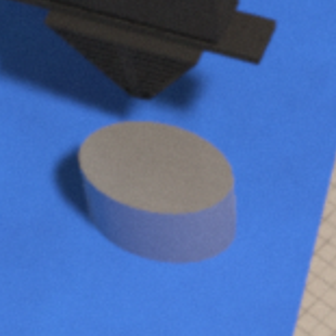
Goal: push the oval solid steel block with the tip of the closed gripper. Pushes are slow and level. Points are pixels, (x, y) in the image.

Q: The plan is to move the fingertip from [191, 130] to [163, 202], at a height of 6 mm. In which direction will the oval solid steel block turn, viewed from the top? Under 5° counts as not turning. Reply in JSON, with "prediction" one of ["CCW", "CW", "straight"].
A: {"prediction": "straight"}
